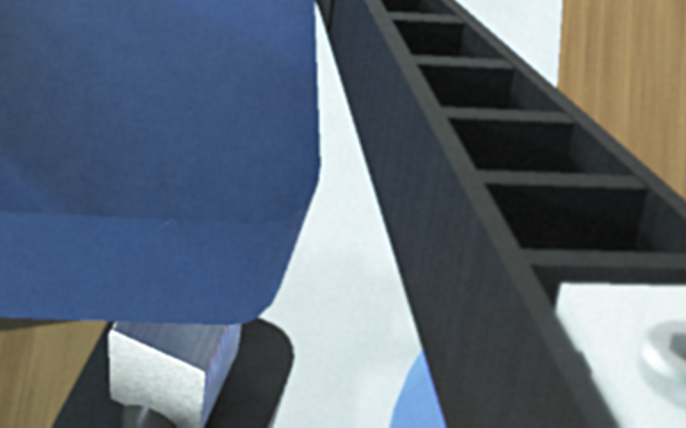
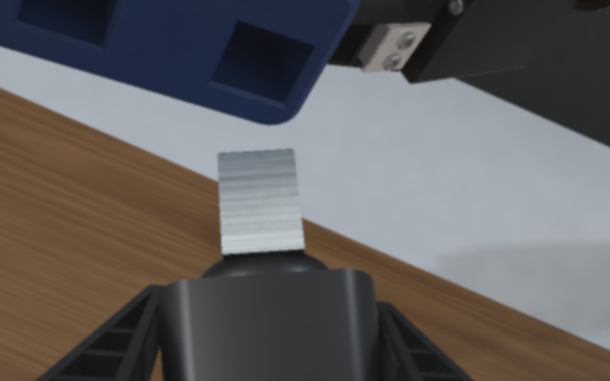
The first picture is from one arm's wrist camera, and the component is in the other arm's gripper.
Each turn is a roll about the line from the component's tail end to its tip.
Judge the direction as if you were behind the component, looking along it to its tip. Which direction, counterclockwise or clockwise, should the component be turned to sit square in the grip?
Clockwise
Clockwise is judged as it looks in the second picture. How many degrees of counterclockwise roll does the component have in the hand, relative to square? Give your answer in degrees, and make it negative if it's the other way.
5
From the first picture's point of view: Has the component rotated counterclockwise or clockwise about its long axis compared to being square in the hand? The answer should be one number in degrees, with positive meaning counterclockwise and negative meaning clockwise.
-5
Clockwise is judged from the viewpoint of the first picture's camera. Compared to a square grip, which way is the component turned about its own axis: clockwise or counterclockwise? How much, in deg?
Clockwise, 5°
